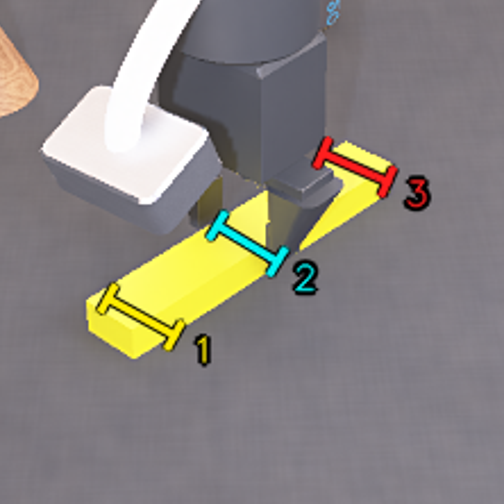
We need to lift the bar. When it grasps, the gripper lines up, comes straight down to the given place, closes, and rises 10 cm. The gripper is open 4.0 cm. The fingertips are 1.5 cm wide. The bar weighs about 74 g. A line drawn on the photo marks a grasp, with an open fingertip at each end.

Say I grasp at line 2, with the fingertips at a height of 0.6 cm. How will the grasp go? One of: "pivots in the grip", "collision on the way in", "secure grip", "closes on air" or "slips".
secure grip
